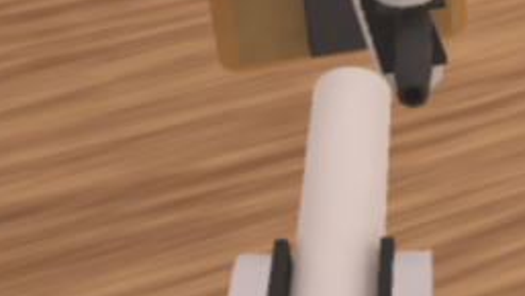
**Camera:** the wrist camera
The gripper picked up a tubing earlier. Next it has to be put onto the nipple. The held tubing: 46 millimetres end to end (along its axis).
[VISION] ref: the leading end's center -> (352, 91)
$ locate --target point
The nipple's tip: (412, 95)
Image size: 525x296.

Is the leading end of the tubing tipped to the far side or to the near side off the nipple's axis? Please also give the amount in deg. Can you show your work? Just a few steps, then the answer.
Leading end at (352, 91)
20 mm back along its center line: (341, 230)
If it were straight, that would be at (341, 210)
The difference has a component of 22.6 px to the far side
At about 6.8 px/mm, that's 22.6 / 6.8 = 3.3 mm
Its rear end leans asin(3.3 / 20) = 9° that way, so its leading end points to the near side
Answer: near side, 9 deg
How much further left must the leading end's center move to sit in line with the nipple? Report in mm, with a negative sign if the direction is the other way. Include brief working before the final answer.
Leading end at (352, 91), nipple at (412, 95)
Gap along the axis ≈ 4.4 mm
Pushed straight on, it lands at (354, 69)
Its miss has a component of 59.2 px left
Scale that way ≈ 7.97 px/mm
Offset = 59.2 / 7.97 = 7.4 mm
Answer: -7.4
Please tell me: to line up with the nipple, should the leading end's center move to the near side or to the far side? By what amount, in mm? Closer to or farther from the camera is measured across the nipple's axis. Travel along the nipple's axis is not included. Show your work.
Leading end at (352, 91), nipple at (412, 95)
Gap along the axis ≈ 4.4 mm
Pushed straight on, it lands at (354, 69)
Its miss has a component of 22.6 px to the near side
Scale that way ≈ 6.3 px/mm
Offset = 22.6 / 6.3 = 3.6 mm
Answer: far side, 3.6 mm
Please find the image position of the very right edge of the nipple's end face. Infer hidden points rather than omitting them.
(428, 96)
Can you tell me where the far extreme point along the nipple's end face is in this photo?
(411, 107)
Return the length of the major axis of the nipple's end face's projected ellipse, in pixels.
32 px
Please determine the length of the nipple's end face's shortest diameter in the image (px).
25 px
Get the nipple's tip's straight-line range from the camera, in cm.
13.8 cm
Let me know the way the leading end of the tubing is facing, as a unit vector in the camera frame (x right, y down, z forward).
[-0.01, -0.67, 0.75]
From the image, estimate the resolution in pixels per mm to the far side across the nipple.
6.2
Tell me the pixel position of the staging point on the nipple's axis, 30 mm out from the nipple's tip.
(409, 277)
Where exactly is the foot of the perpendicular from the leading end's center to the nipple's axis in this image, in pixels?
(412, 117)
